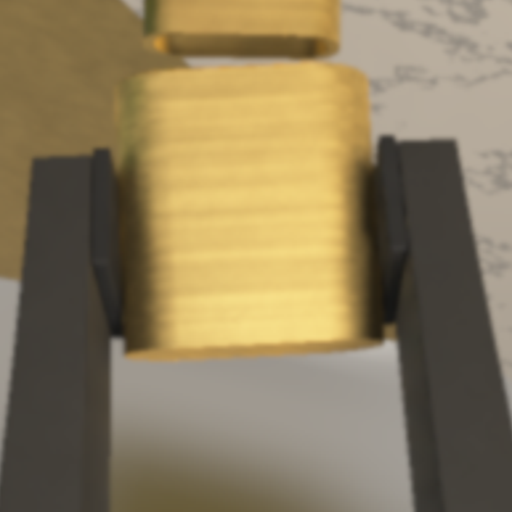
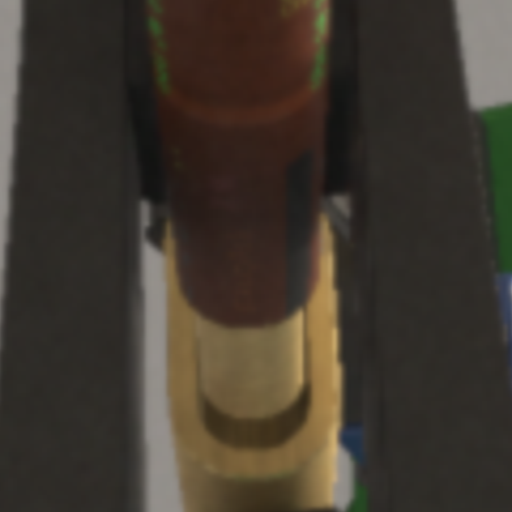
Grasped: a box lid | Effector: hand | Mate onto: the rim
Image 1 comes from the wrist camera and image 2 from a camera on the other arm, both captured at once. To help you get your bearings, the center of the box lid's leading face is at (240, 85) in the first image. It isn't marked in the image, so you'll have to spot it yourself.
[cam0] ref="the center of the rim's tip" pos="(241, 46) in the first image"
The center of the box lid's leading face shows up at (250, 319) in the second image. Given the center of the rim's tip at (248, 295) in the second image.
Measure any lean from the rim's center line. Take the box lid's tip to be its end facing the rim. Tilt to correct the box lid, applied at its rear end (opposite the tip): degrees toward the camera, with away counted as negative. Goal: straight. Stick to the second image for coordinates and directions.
4°
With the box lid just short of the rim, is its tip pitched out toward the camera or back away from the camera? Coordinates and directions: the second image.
Out toward the camera
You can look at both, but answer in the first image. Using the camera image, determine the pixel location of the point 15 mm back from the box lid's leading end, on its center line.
(247, 219)
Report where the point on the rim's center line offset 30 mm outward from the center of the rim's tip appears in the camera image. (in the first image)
(234, 316)
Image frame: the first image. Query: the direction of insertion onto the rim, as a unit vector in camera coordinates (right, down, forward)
[0.02, -0.99, 0.12]
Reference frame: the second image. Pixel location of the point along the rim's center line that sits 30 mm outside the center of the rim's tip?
(254, 440)
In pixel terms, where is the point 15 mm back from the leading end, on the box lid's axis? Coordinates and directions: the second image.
(252, 382)
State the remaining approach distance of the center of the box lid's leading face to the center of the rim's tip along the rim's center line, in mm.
4.5 mm
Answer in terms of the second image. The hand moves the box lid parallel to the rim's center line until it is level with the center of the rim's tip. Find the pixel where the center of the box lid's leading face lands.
(249, 294)
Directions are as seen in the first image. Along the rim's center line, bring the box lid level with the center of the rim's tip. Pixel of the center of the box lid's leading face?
(241, 46)
